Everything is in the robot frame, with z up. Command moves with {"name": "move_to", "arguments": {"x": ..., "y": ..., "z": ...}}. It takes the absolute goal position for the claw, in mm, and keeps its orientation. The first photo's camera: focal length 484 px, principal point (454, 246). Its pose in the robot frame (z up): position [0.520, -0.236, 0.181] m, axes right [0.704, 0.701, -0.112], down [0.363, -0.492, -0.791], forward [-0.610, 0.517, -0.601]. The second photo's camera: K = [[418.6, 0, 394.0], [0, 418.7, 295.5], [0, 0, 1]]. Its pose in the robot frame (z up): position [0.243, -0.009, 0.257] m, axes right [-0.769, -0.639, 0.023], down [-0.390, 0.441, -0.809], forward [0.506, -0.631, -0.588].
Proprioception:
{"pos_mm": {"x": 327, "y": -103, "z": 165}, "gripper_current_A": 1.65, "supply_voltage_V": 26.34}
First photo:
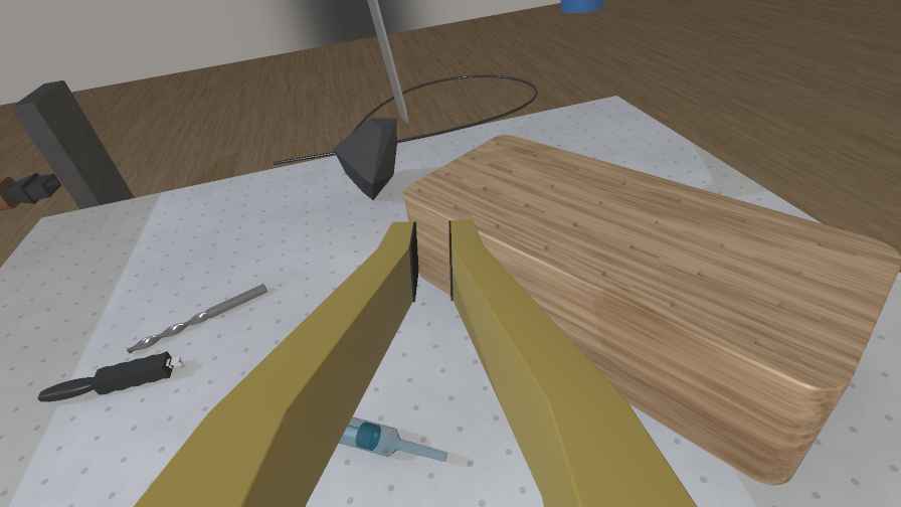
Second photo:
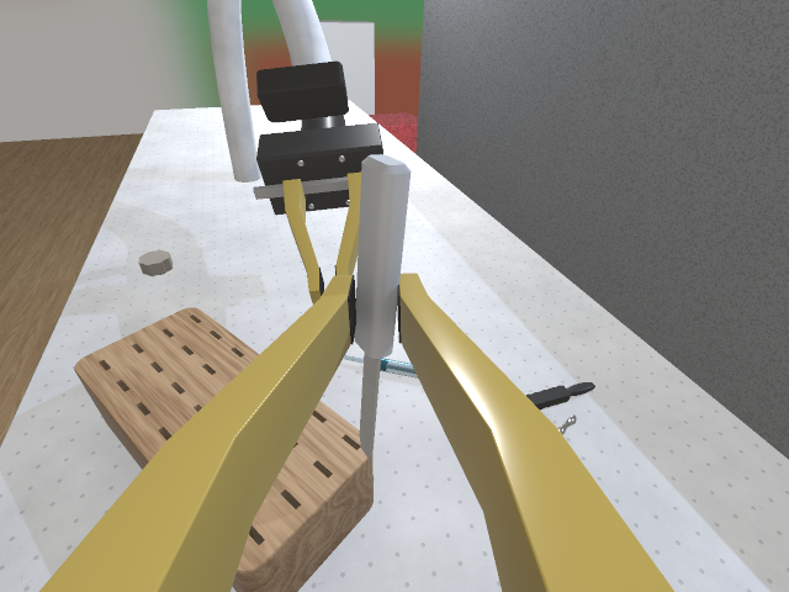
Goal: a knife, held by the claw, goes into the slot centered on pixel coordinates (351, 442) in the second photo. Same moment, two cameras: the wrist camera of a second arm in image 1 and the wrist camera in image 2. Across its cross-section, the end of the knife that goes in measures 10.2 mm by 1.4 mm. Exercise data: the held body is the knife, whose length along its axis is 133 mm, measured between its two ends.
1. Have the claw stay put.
{"name": "move_to", "arguments": {"x": 327, "y": -103, "z": 165}}
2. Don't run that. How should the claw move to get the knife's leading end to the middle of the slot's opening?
{"name": "move_to", "arguments": {"x": 351, "y": -117, "z": 136}}
